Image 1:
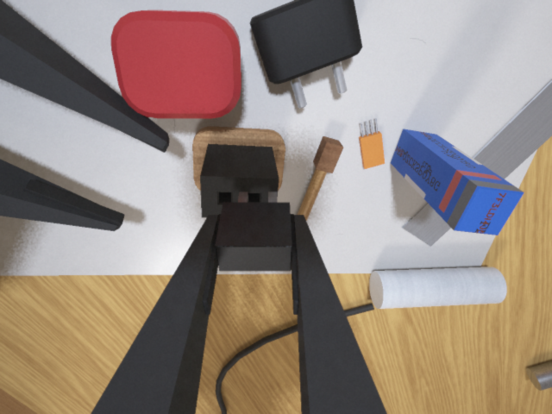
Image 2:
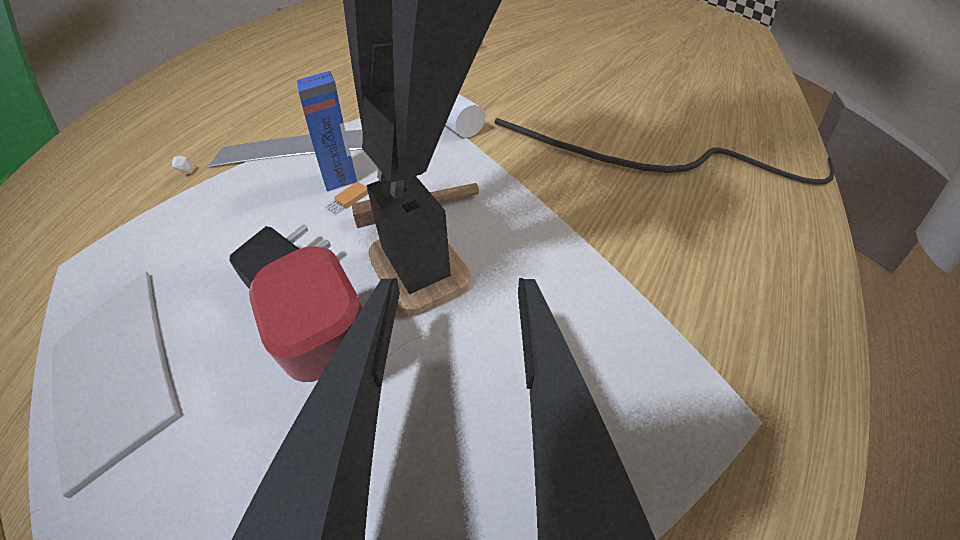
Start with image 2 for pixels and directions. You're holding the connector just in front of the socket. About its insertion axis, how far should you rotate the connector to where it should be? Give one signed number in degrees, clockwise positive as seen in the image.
+5°

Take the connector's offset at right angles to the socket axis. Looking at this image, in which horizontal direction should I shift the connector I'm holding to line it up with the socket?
To the right.

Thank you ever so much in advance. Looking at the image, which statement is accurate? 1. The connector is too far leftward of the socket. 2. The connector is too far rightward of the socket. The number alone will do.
1

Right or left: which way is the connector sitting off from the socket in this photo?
left

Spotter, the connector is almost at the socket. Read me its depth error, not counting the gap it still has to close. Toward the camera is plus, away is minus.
-6.7 mm

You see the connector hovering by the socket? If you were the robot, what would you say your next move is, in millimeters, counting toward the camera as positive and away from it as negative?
+6.7 mm

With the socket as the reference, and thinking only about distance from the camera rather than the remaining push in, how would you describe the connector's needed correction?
Closer to the camera

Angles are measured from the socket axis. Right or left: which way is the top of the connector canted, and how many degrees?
Right, 11 degrees

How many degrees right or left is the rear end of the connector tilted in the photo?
11° right.

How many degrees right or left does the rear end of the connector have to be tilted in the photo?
11° left.
